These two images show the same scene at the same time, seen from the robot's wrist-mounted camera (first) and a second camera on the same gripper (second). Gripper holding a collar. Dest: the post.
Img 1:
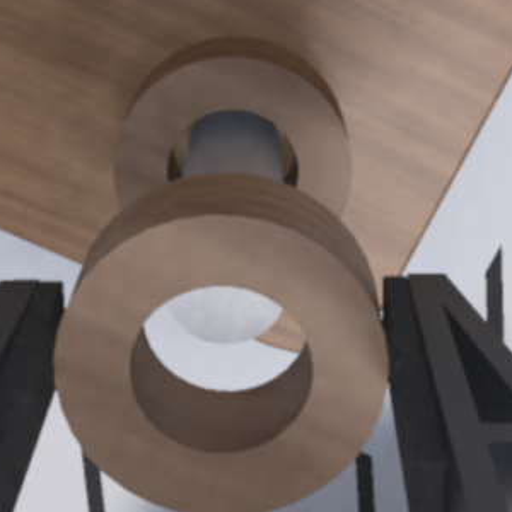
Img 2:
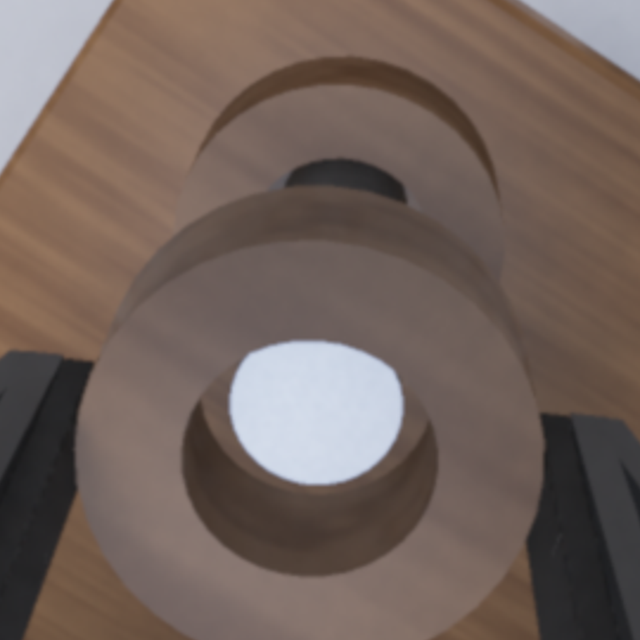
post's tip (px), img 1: (225, 288)
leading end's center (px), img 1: (226, 314)
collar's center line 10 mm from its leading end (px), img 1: (221, 367)
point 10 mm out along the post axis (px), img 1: (222, 337)
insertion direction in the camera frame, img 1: [-0.02, -0.24, 0.97]
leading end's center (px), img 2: (317, 387)
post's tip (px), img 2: (316, 405)
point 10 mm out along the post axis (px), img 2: (306, 474)
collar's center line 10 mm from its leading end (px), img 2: (310, 456)
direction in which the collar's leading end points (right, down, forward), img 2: [0.00, -0.24, 0.97]
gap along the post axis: 1.5 mm
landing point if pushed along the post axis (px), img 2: (318, 378)
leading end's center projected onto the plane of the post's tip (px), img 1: (227, 307)
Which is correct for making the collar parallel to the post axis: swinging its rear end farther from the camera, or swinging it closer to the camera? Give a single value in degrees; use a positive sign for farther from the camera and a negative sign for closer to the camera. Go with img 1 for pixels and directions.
0
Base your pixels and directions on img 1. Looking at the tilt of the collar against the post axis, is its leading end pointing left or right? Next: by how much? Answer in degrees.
1° right
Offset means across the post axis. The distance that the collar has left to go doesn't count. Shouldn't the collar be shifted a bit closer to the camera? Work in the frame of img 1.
Yes
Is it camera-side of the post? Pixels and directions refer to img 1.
No.
